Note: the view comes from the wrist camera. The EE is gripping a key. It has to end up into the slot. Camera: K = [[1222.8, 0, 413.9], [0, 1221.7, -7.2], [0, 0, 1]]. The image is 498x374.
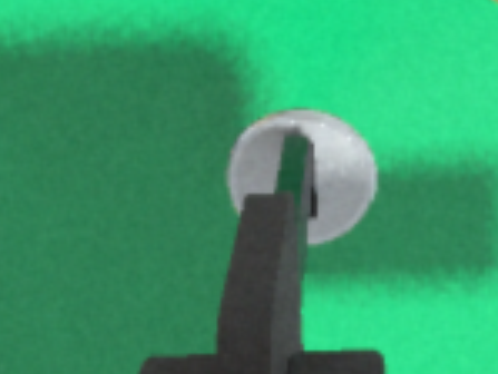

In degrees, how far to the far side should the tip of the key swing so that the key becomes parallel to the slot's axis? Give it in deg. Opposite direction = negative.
0
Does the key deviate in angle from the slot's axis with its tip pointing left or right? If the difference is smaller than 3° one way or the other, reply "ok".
ok
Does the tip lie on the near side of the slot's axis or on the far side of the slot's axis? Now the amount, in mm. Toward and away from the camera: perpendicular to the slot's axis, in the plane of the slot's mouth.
2.5 mm to the near side
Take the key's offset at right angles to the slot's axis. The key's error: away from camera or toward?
Toward the camera.
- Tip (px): (300, 160)
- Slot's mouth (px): (301, 180)
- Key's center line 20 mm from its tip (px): (287, 249)
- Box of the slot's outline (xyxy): [283, 141, 318, 219]
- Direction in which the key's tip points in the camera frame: [-0.03, -0.30, 0.95]
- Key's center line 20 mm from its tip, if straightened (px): (287, 250)
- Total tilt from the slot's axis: 0°
